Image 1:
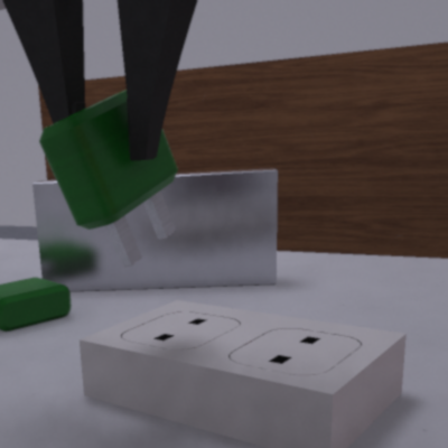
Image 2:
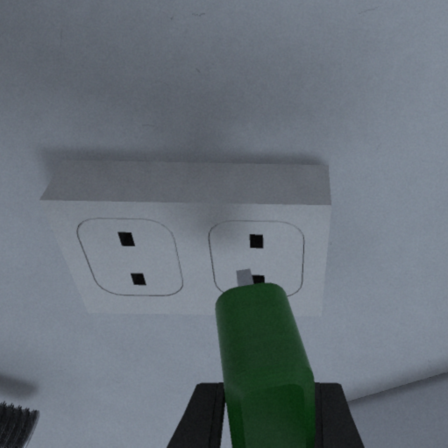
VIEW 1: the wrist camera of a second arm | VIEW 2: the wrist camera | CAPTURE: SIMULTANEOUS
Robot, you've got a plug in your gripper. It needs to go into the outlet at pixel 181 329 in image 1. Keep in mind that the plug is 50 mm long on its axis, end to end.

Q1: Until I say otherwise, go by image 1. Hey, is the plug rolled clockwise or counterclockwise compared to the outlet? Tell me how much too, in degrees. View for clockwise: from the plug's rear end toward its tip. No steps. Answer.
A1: counterclockwise, 1.4°

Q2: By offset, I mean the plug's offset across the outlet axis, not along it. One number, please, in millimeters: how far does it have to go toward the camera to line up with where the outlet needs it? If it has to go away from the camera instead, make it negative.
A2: -14.1 mm

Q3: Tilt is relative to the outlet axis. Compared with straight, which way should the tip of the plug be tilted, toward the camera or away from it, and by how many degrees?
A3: Toward the camera, 4.8°

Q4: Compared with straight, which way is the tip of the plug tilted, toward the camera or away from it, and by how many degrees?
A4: Away from the camera, 4.8°

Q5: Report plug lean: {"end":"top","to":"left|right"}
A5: {"end":"top","to":"left"}

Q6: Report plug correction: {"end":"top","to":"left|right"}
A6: {"end":"top","to":"right"}

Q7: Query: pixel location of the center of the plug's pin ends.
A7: [150, 248]

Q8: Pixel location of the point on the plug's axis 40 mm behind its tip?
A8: [104, 135]

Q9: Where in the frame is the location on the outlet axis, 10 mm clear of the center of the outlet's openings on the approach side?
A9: [180, 303]

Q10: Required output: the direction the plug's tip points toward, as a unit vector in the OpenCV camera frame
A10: [0.38, 0.86, 0.35]

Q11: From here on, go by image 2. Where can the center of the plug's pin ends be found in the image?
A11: [246, 308]

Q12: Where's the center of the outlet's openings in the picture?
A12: [257, 262]

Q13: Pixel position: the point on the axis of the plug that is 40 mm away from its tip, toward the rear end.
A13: [269, 416]

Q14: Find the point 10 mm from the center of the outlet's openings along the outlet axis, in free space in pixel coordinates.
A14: [255, 283]

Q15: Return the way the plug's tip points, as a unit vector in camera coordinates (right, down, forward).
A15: [-0.22, -0.44, 0.87]

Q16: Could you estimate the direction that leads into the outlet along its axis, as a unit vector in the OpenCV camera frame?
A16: [0.00, -0.67, 0.74]

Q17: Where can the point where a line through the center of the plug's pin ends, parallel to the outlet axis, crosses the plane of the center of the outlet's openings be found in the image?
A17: [254, 229]

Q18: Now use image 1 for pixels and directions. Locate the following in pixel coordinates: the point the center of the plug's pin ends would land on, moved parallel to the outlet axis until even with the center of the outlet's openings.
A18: [155, 342]
